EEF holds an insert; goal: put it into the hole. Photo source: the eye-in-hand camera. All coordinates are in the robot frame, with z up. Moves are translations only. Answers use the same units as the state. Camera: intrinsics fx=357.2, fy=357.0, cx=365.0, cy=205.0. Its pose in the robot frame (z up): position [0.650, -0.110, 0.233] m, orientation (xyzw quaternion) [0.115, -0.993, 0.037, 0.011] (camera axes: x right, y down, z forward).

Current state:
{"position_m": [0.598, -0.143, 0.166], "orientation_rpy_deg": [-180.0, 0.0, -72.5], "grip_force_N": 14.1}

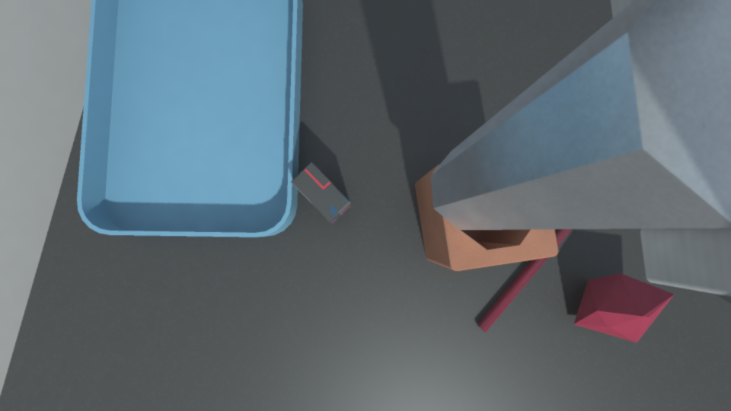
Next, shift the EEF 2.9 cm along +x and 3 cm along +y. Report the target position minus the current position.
[0.029, 0.030, 0.000]
